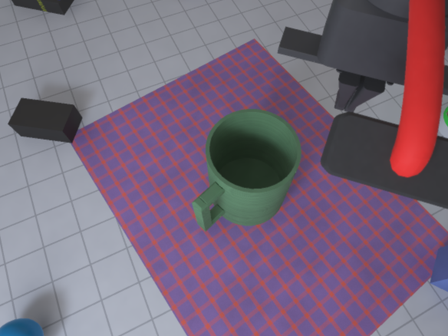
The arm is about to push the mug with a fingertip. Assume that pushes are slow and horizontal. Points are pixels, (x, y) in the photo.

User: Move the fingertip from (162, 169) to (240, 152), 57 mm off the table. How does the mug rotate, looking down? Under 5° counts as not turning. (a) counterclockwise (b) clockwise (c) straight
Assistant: b
